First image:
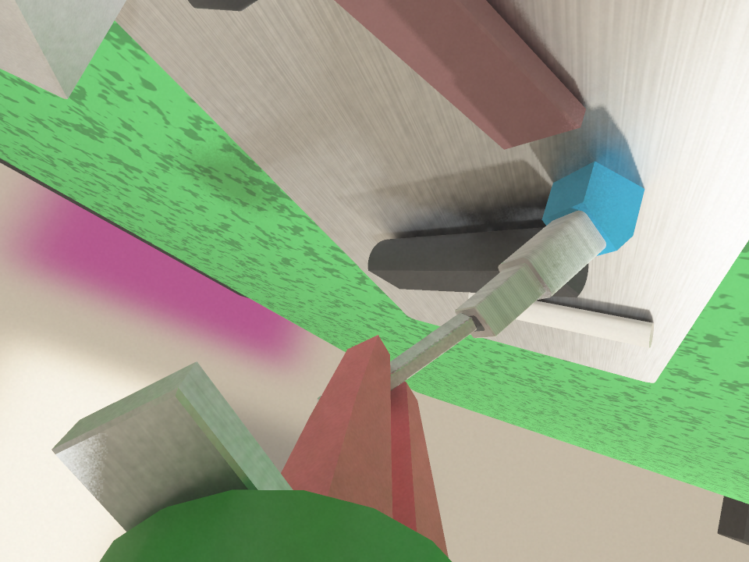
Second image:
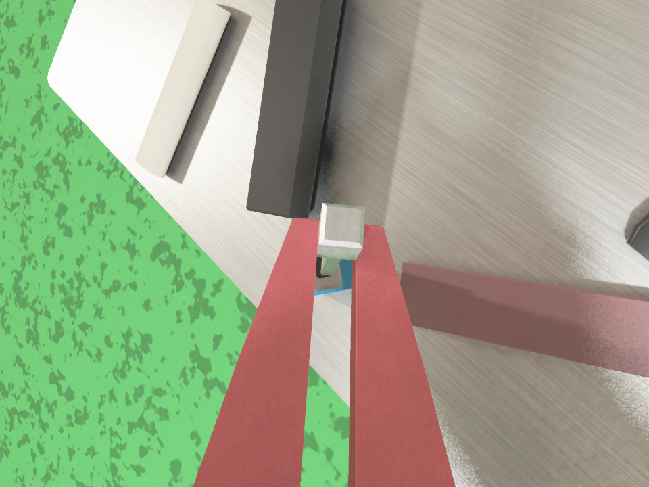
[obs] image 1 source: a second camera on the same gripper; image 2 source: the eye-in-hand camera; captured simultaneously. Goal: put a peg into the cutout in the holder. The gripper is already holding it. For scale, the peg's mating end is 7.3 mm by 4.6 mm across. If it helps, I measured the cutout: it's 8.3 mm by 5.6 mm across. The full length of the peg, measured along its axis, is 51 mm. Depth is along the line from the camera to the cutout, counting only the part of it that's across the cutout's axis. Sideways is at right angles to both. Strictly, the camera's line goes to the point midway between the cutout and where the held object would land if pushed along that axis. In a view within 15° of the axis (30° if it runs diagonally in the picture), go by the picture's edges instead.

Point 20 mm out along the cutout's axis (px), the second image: (324,262)
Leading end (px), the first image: (469,320)
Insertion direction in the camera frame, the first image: [0.76, -0.57, 0.31]
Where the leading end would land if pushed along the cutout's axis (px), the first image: (470,318)
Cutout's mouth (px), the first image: (473,323)
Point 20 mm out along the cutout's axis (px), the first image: (425,365)
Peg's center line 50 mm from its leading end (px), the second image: (342,224)
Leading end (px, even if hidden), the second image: (327,265)
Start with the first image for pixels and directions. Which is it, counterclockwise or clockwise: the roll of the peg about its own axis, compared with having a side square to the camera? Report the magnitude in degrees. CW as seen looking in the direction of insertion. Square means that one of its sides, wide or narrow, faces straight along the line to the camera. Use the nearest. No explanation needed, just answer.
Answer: Clockwise, 27.7°
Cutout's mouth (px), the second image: (322,265)
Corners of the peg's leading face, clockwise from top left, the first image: (461,312), (471,317), (477,327), (466,322)
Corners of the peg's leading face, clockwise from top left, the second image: (323,255), (334,256), (332,274), (321,273)
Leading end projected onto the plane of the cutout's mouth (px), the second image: (327,265)
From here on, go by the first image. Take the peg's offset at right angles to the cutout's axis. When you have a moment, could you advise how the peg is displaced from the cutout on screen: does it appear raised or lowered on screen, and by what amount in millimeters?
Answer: Raised, 1.7 mm
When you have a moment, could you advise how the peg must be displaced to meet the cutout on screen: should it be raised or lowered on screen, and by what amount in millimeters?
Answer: Lowered, 1.7 mm
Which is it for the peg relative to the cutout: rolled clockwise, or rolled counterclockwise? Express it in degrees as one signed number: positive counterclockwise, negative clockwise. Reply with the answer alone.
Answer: -15.2
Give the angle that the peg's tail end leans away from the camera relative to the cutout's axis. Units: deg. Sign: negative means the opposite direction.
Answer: 6.6
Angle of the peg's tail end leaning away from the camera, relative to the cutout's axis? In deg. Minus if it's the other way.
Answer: 6.6
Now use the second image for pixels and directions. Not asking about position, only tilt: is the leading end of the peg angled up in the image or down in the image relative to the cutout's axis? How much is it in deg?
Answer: Down, 8.0°
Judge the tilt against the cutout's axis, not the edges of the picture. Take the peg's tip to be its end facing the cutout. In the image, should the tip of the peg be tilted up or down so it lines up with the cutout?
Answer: up
